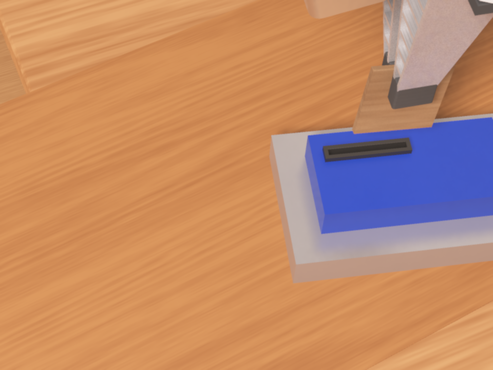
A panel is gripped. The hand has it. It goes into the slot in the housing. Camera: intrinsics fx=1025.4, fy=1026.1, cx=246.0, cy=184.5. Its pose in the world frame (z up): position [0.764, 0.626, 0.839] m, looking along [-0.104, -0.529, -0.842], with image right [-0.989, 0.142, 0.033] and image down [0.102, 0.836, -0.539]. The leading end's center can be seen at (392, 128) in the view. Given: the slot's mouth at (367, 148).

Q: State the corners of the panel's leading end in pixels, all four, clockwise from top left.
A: (351, 129), (429, 122), (431, 127), (353, 134)

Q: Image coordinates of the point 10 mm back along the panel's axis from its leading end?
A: (396, 114)

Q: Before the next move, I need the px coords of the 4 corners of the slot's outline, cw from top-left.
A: (328, 149), (405, 141), (407, 146), (329, 154)

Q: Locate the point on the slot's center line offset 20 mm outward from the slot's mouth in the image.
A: (372, 126)

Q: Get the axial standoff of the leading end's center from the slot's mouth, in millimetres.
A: 31.9 mm

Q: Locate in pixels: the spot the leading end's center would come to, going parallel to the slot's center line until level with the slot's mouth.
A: (382, 163)

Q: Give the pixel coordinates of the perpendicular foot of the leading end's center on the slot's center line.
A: (376, 112)

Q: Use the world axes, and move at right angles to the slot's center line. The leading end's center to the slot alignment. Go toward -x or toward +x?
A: +x

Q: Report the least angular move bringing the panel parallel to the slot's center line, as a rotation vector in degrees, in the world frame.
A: [-7, 7, 0]

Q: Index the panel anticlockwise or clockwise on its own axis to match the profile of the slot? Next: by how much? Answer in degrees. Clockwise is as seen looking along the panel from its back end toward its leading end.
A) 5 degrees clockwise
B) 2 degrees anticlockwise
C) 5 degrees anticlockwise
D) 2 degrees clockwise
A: A

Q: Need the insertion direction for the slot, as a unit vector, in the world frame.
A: [0.00, 0.00, -1.00]

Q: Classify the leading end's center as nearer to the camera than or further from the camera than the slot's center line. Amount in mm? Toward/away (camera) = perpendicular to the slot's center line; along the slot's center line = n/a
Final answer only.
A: Nearer, 7.6 mm

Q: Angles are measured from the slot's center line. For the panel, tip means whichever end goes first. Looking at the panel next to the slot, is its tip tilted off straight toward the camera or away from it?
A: Its tip is tilted off toward the camera.

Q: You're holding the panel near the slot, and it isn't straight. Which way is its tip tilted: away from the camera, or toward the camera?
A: toward

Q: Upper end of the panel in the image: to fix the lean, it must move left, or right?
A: left

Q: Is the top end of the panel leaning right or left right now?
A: Right
